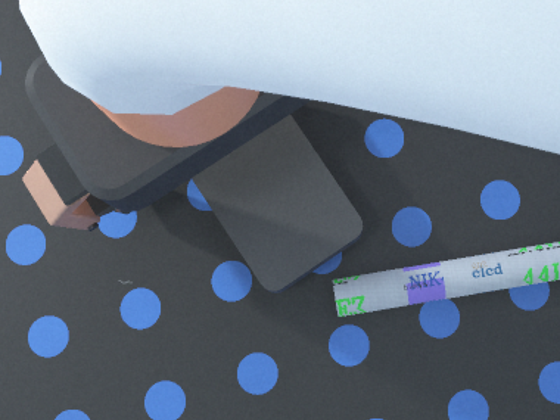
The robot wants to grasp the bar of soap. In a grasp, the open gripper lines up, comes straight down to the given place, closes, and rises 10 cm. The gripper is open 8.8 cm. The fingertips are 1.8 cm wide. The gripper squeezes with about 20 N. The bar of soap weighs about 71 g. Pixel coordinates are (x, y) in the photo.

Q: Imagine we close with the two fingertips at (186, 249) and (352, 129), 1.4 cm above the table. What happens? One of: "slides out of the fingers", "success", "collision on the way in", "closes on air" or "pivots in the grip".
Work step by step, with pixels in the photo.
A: Way in: clear.
The fingers overlap it by 0.9 cm from their tips.
Width at the pads: 5.0 cm
Once gripped, the pads press on it head-on.
Weight: about 71 g
Center of mass: (269, 189), 0.0 cm horizontally from the middle of where it's gripped
The pads can hold that.
Answer: success
